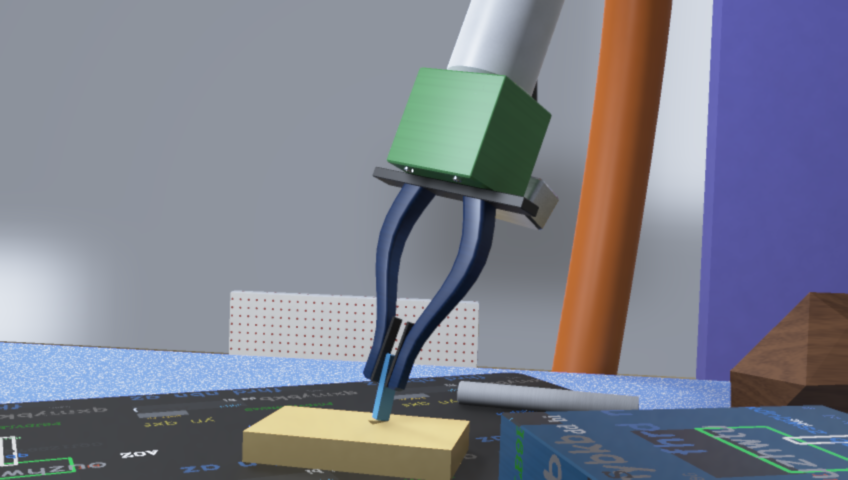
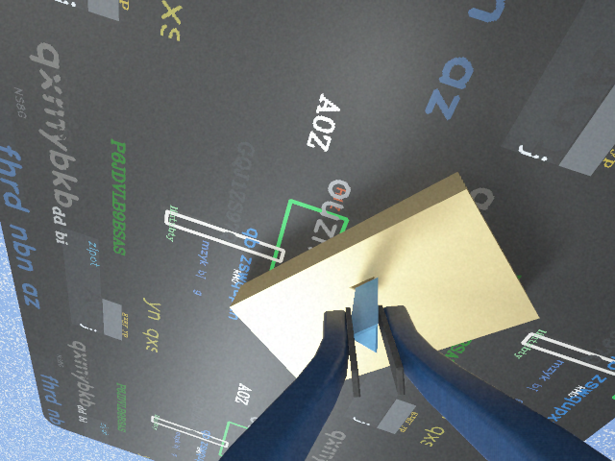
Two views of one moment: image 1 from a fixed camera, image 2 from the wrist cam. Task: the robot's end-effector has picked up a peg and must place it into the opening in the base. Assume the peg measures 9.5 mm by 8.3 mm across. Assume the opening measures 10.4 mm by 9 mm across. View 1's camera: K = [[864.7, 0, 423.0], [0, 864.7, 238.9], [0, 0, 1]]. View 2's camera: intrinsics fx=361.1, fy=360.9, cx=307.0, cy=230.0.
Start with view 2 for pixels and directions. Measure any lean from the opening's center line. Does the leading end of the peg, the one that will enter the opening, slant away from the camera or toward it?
away
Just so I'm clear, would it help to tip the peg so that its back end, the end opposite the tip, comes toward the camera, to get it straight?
No
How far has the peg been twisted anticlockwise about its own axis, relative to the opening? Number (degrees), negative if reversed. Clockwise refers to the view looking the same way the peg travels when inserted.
-2
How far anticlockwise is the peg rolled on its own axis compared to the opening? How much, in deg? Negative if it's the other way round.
-2
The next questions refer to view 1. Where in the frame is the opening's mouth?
(375, 421)
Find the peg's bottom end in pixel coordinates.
(378, 420)
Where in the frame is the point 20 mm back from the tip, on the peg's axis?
(387, 382)
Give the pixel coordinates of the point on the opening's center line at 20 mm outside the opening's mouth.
(376, 383)
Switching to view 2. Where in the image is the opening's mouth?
(366, 288)
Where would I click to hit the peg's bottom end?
(370, 288)
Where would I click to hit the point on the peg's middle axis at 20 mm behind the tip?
(368, 314)
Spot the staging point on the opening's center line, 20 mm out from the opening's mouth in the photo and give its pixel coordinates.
(363, 326)
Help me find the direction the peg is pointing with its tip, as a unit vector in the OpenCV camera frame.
[0.19, -0.26, 0.95]
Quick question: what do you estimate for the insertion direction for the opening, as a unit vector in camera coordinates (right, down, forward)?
[0.18, -0.49, 0.85]
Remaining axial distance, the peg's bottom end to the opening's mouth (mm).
1 mm
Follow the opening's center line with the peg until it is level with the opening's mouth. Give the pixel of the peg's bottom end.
(370, 286)
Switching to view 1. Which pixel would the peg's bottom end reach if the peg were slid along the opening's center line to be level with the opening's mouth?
(378, 422)
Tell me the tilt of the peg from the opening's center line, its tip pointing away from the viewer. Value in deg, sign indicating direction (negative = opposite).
-10
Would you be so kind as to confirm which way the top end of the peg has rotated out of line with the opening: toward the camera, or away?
Away
